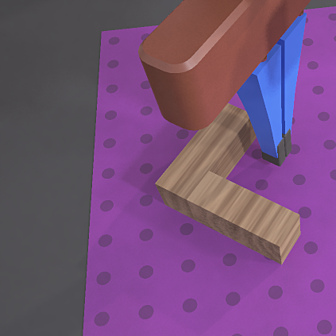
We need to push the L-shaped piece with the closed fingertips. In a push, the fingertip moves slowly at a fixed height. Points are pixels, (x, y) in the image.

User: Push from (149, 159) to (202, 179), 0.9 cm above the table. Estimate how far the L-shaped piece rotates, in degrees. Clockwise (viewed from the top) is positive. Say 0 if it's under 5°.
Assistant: 0
